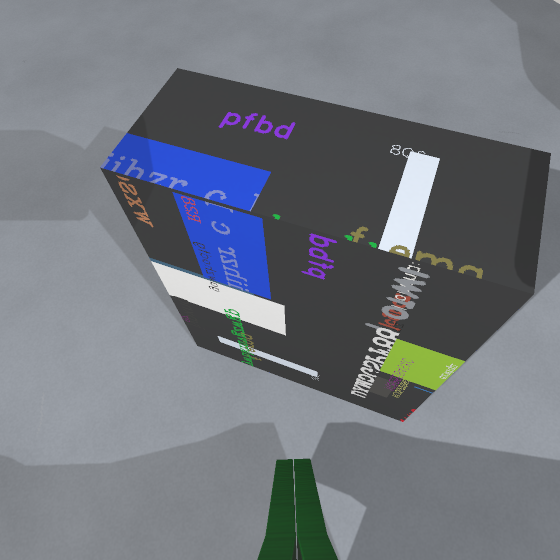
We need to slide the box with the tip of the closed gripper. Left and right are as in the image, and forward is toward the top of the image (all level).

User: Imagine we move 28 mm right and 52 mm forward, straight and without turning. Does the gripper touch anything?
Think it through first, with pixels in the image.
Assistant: Path of the gripper's tip: (294, 478) to (381, 295)
Height above the table: 12 mm to 12 mm
After 22 mm, a finger hits the box at (346, 382).
Answer: Yes.
